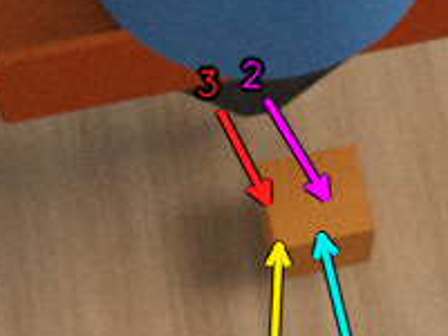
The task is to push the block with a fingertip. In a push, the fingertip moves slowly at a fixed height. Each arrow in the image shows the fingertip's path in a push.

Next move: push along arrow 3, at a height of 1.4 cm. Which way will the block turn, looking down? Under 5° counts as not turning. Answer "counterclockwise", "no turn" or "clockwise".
counterclockwise
